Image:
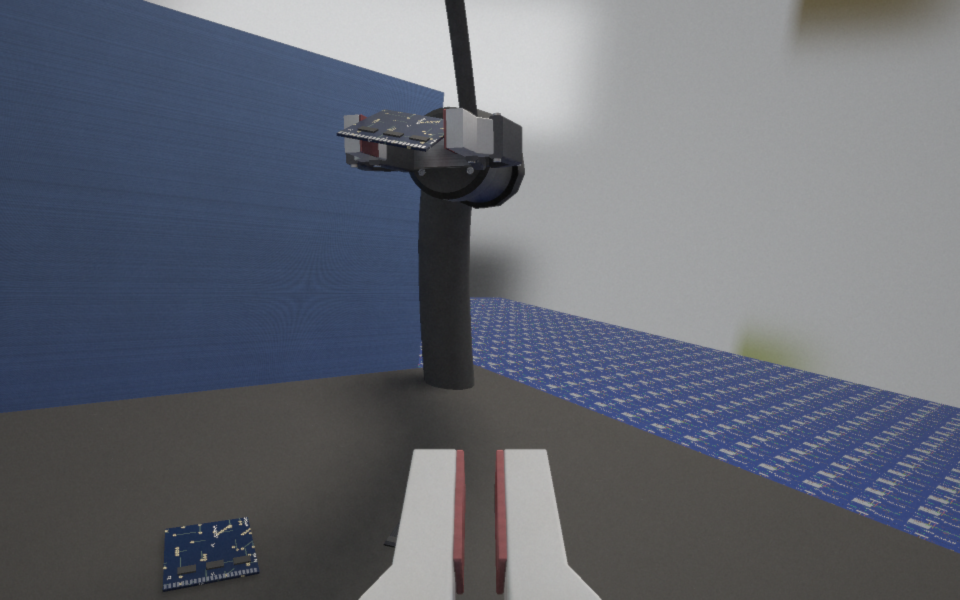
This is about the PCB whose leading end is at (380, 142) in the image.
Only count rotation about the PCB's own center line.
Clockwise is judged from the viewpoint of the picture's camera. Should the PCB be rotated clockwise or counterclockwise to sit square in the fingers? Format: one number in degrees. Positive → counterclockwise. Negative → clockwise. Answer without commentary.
+12
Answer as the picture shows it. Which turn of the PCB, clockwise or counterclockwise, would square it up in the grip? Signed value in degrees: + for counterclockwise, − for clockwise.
+12
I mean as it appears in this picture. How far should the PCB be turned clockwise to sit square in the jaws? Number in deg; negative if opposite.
-12
